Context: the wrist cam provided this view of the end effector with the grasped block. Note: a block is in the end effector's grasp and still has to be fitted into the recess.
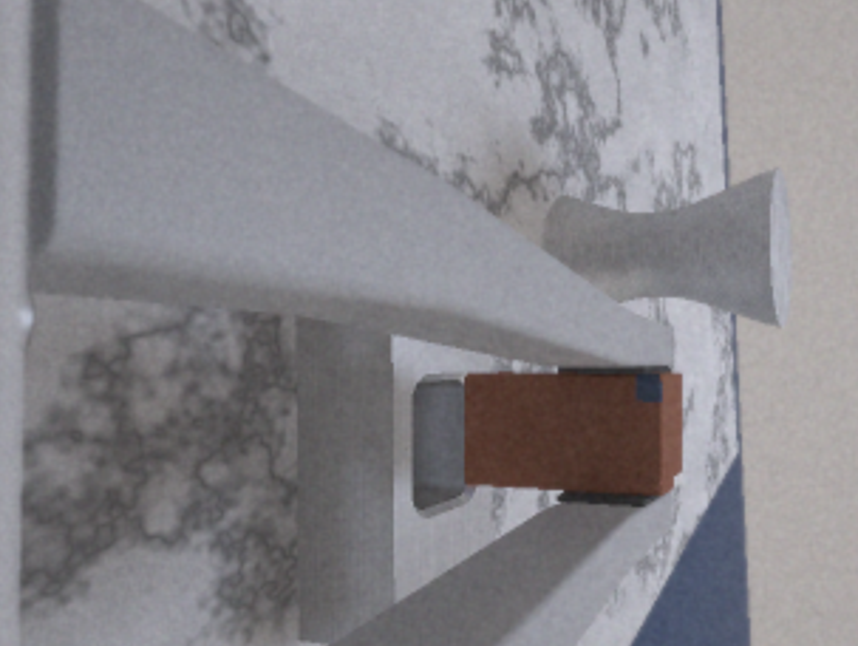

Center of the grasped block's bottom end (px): (483, 425)
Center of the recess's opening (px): (447, 442)
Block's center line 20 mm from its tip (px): (558, 428)
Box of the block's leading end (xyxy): [464, 373, 501, 483]
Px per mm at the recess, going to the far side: 2.4
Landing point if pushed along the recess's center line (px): (420, 423)

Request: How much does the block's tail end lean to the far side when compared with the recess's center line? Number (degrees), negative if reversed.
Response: 0

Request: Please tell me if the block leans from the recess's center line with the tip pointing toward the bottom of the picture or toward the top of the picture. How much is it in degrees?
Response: 0 degrees

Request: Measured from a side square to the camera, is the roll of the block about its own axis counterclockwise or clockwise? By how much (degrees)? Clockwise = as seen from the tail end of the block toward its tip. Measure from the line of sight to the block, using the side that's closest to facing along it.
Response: 6 degrees counterclockwise

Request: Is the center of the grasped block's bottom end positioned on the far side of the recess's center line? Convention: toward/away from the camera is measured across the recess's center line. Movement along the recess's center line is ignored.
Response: No

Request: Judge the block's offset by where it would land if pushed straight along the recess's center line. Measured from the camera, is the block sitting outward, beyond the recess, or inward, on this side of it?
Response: Inward

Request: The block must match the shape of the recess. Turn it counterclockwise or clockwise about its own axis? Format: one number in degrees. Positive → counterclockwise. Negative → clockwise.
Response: +1
